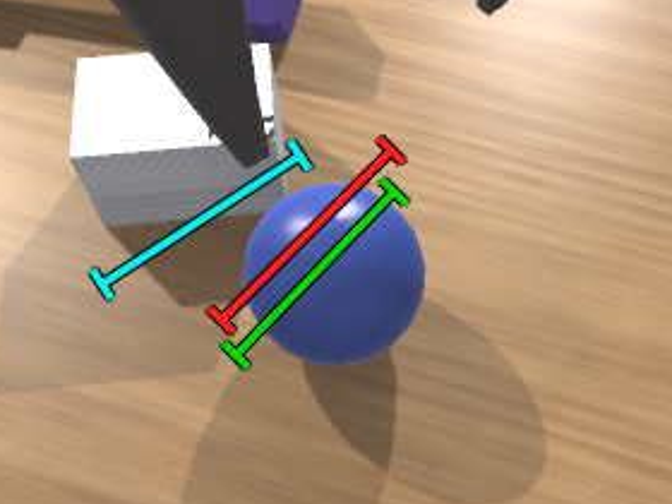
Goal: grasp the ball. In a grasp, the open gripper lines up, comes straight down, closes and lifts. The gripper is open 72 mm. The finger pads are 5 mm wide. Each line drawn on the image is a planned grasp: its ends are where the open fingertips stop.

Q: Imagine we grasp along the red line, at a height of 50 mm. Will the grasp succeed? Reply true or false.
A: false
